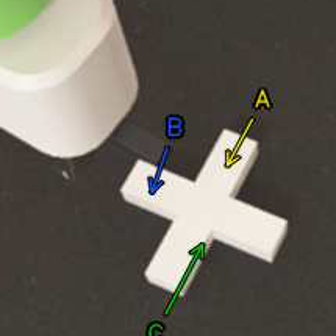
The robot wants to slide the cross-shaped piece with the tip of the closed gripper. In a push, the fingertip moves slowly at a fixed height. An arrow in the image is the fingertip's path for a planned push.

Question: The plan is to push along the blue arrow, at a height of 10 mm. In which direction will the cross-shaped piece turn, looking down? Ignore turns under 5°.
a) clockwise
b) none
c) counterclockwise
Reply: c
